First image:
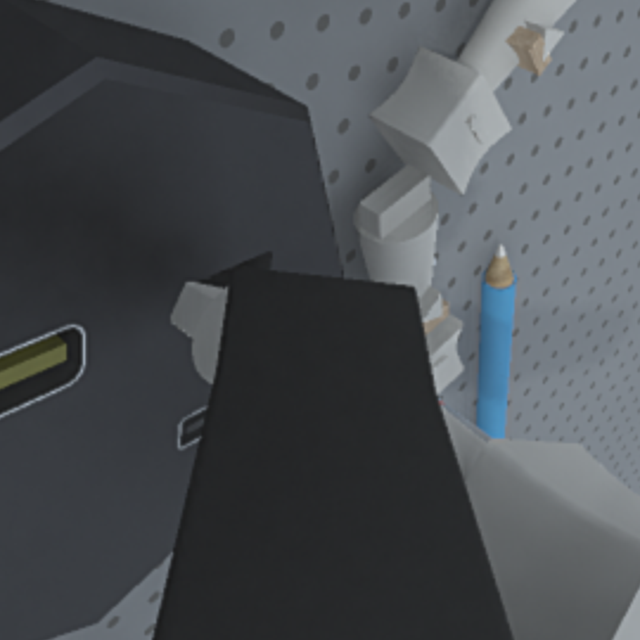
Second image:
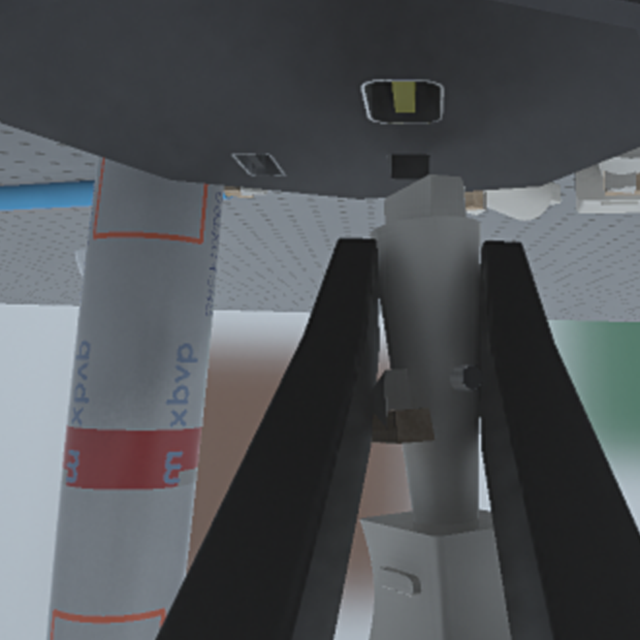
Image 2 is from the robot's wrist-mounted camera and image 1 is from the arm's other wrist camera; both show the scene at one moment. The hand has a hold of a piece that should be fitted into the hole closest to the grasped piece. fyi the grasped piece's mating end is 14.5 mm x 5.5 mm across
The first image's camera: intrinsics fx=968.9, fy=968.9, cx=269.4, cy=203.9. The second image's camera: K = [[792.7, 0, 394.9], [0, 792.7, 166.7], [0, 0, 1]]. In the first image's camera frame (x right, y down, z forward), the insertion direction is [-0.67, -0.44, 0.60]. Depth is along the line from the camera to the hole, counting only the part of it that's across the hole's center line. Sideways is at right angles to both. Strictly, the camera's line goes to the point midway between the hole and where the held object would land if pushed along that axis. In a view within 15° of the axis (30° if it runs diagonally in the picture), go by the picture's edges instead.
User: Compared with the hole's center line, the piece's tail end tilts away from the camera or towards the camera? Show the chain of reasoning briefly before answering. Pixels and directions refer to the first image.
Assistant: If it were straight, the piece would be seen about 54° from end-on
It's seen about 49° from end-on
Its tail end leans 54 - 49 = 5° towards the camera, so its tip points away from the camera
So: towards
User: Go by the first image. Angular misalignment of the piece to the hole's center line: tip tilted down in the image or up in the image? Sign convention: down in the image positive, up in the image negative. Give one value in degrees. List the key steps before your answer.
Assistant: Tip at (216, 307)
50 mm back along its center line: (557, 551)
If it were straight, that would be at (555, 577)
The difference has a component of 22.5 px up in the image
At about 10.95 px/mm, that's 22.5 / 10.95 = 2.1 mm
Its tail end leans asin(2.1 / 50) = 2° that way, so its tip points down in the image
So: 2
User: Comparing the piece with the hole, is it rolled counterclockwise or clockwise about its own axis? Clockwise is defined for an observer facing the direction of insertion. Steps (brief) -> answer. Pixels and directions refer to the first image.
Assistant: Across its tip, its midline runs from (208, 326) to (225, 289)
Matched to the hole, that would run from (216, 325) to (217, 290)
So it's rolled about 30° clockwise
So: clockwise
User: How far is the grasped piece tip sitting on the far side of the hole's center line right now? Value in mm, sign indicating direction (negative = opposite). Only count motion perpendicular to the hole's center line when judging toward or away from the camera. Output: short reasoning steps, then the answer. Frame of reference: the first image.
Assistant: The first image: tip at (216, 307), hole at (228, 286)
The second image: tip at (421, 188), hole at (409, 167)
Let g be the gap along the axis, d the offset away from the first image's camera, and s the offset downward in the first image
s ≈ 3.0 mm
In the first image it looks 0.5 mm out along the axis: 0.81 g + 0.59 d - 0.01 s = 0.5
In the second image it looks 1.8 mm across the axis (right is positive): -0.72 d - 0.7 s = 1.8
Solving: g = 4.6 mm, d = -5.4 mm
So: -5.4
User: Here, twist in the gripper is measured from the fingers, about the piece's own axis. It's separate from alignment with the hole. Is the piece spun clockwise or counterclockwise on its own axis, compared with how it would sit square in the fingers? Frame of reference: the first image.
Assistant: clockwise
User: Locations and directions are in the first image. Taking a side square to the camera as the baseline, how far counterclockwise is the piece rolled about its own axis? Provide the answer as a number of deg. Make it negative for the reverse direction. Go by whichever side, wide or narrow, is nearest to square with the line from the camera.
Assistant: 16
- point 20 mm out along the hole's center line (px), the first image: (335, 368)
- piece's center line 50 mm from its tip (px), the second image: (449, 569)
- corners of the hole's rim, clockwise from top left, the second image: (386, 153), (430, 154), (429, 179), (391, 178)
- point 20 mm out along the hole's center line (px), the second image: (406, 299)
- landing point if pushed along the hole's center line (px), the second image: (422, 157)
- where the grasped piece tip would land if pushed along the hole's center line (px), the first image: (193, 289)
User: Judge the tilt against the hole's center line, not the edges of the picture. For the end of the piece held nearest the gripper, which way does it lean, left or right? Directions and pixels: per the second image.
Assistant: right
